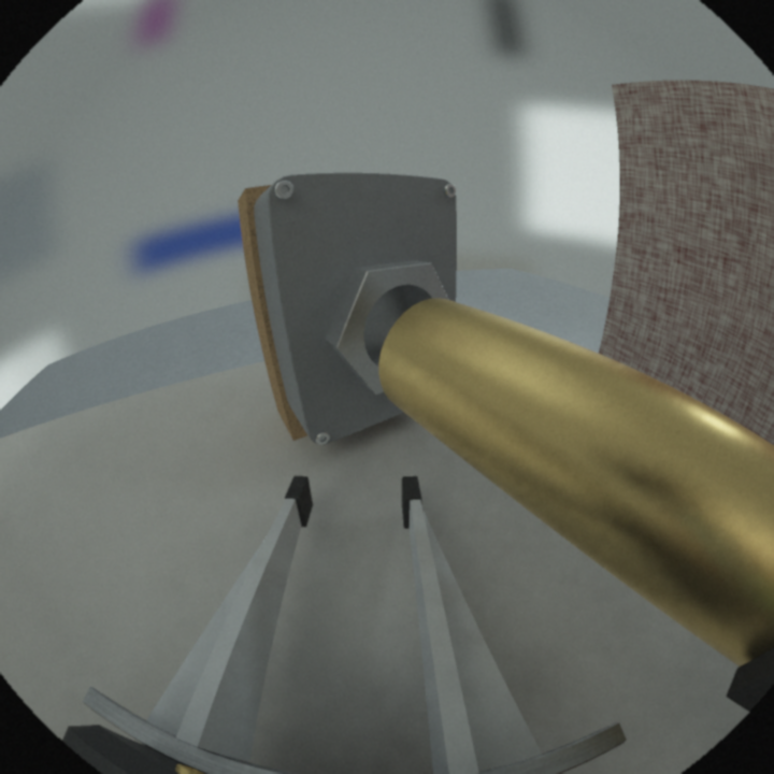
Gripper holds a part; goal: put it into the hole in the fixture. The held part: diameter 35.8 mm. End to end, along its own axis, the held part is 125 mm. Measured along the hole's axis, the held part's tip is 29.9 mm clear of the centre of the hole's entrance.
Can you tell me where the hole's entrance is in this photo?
(404, 329)

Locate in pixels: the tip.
(429, 356)

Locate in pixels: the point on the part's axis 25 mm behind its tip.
(492, 390)

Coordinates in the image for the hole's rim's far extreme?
(432, 343)

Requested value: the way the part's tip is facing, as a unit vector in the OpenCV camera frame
[-0.54, -0.39, 0.74]

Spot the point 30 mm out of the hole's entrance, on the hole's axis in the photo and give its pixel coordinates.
(456, 354)

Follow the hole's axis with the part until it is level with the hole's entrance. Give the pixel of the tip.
(379, 330)

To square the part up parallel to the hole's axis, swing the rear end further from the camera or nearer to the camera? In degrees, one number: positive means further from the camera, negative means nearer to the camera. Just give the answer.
0

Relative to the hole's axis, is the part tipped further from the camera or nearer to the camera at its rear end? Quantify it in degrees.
0°

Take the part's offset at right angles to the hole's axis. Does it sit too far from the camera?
No.

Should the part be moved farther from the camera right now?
Yes

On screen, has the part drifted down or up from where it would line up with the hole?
Down

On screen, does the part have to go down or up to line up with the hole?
Up
